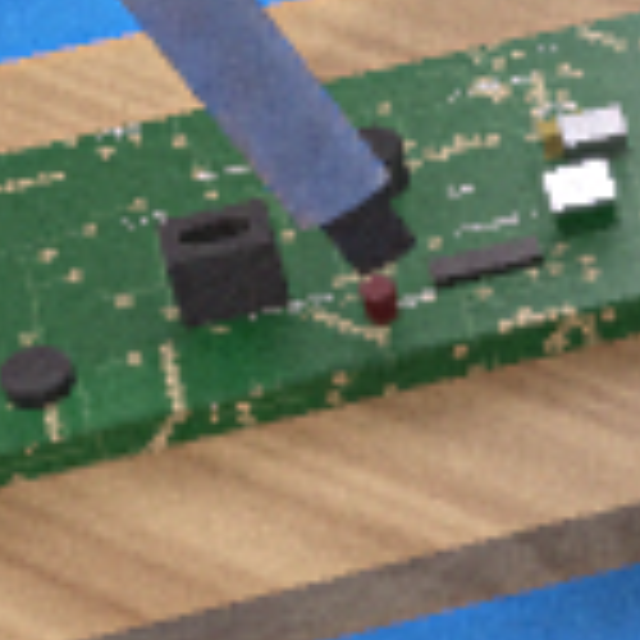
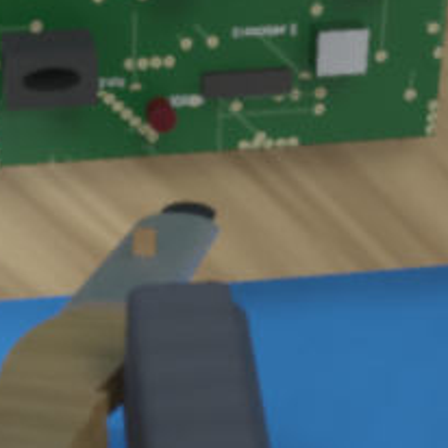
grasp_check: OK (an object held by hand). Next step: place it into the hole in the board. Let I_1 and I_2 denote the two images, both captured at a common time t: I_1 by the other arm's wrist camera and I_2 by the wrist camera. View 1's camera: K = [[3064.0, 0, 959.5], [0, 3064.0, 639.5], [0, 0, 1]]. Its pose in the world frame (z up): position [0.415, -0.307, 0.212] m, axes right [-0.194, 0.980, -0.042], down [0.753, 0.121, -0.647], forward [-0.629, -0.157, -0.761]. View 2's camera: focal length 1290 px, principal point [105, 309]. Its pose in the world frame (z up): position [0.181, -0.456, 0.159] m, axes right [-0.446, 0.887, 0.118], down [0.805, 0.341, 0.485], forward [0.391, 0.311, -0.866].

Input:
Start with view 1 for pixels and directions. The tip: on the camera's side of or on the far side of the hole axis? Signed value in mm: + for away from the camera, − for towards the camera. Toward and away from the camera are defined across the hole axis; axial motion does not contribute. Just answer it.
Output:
-15.3
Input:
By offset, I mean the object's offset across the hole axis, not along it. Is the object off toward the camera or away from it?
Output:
toward
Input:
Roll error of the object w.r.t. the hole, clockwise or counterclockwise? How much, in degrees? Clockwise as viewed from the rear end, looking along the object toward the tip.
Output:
0.0 degrees
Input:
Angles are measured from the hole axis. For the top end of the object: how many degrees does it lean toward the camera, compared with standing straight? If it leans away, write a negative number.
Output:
-11.2°
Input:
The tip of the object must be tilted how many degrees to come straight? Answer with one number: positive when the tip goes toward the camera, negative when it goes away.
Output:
-11.2°
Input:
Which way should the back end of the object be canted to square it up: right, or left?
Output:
It should be canted right.
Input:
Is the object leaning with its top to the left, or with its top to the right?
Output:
Top to the left
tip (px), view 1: [388, 259]
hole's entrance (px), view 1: [214, 231]
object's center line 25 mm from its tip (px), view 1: [226, 49]
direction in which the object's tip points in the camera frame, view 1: [0.43, 0.63, 0.65]
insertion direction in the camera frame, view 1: [0.04, 0.65, 0.76]
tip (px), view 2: [189, 211]
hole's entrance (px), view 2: [51, 80]
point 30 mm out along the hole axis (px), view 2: [78, 189]
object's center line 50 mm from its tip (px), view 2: [70, 371]
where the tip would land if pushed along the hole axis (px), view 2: [182, 194]
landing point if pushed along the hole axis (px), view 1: [398, 298]
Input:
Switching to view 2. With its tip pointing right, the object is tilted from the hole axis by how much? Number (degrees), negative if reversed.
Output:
16.9
